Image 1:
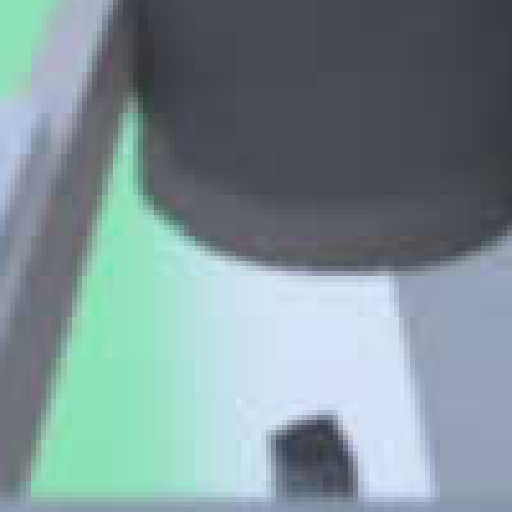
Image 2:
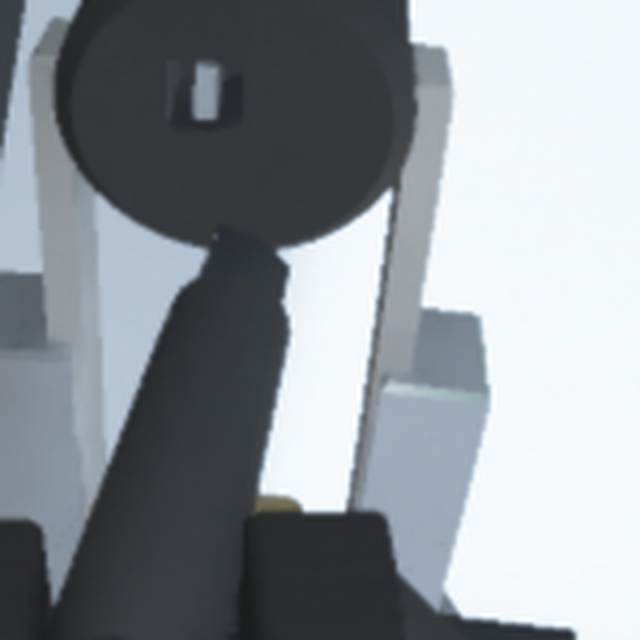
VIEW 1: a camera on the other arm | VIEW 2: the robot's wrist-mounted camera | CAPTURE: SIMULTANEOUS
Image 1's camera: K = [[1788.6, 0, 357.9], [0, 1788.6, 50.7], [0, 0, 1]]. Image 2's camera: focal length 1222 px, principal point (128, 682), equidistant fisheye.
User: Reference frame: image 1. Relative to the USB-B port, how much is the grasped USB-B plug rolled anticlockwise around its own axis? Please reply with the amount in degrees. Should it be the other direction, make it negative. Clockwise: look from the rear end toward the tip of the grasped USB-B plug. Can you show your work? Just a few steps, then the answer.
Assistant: Across its tip, its midline runs from (275, 452) to (345, 433)
Matched to the USB-B port, that would run from (273, 444) to (347, 441)
So it's rolled about 18° clockwise
Answer: -18

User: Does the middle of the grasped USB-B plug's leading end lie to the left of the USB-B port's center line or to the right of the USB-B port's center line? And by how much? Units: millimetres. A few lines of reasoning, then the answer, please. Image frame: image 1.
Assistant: Tip at (310, 442), USB-B port at (373, 186)
Gap along the axis ≈ 26.3 mm
Pushed straight in, it lands at (310, 199)
Its miss has a component of 62.7 px to the left
Scale that way ≈ 10.45 px/mm
Offset = 62.7 / 10.45 = 6.0 mm
Answer: left, 6.0 mm

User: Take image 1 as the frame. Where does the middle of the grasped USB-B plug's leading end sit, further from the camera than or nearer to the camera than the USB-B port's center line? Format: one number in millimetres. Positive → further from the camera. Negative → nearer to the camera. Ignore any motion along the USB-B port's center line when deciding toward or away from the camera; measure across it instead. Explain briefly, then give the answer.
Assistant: Image 1: tip at (310, 442), USB-B port at (373, 186)
Image 2: tip at (242, 274), USB-B port at (204, 96)
Let g be the gap along the axis, d the offset away from image 1's camera, and s the offset to the right in image 1
s ≈ -6.0 mm
In image 1 it looks 25.5 mm out along the axis: 0.92 g - 0.39 d - 0.01 s = 25.5
In image 2 it looks 15.0 mm out along the axis: 0.5 g - 0.86 d + 0.15 s = 15.0
Solving: g = 26.3 mm, d = -3.2 mm
Answer: -3.2

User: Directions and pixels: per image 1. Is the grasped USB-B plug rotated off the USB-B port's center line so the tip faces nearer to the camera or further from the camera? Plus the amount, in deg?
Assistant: nearer, 11 degrees

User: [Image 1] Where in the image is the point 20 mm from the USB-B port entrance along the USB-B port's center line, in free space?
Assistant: (370, 370)

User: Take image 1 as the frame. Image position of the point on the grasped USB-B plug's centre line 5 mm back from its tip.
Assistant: (313, 480)

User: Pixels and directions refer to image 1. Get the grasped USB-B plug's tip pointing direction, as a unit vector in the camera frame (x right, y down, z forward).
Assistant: [-0.05, -0.87, -0.50]

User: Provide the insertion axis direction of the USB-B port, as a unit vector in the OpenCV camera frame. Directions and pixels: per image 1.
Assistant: [0.01, -0.95, -0.32]

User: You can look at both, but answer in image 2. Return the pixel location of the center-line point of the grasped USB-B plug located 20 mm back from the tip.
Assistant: (208, 388)

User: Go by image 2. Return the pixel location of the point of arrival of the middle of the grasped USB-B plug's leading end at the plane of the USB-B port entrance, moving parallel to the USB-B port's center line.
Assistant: (261, 127)
